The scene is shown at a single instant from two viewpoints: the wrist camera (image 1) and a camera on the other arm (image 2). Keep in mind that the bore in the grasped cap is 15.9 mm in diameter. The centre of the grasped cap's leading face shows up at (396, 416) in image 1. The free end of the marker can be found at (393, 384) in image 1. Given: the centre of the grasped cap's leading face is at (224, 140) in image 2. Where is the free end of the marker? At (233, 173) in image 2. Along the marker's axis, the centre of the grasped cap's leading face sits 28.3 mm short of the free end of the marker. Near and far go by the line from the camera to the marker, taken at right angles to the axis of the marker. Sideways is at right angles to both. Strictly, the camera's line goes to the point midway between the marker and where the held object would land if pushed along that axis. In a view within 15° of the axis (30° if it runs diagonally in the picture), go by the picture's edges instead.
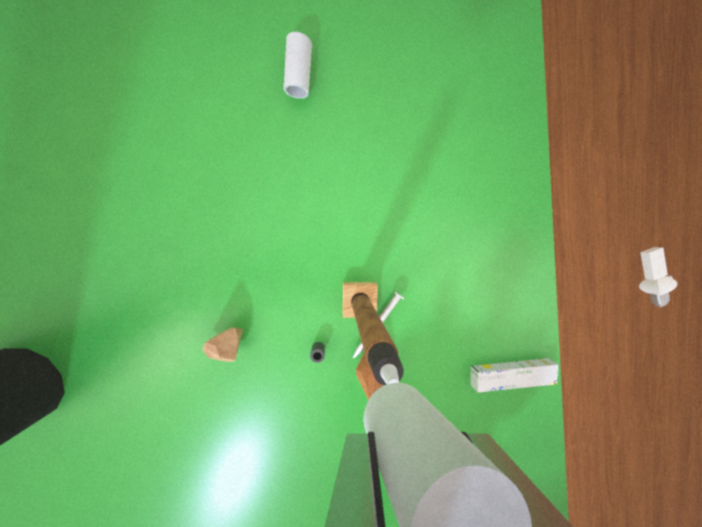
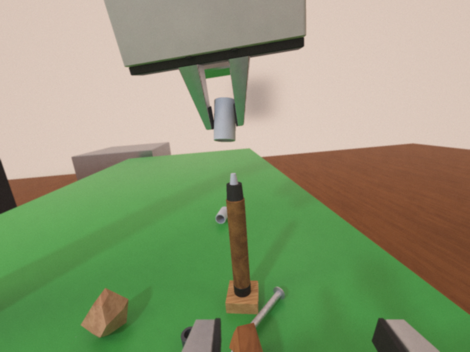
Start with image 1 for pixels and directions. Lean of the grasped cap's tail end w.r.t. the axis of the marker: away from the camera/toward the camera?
toward

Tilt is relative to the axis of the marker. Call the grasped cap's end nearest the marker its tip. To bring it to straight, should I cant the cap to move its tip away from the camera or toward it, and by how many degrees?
Tip toward the camera, 12°

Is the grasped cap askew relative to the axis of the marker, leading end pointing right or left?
left

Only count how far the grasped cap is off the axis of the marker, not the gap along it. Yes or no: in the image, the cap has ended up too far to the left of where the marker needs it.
Yes

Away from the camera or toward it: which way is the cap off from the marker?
toward
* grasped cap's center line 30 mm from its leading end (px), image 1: (453, 506)
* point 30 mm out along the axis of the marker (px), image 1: (419, 448)
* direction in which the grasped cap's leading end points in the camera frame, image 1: [-0.11, 0.08, 0.99]
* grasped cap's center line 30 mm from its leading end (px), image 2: (225, 106)
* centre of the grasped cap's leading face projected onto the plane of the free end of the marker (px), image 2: (227, 171)
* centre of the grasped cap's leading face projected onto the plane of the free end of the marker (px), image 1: (378, 364)
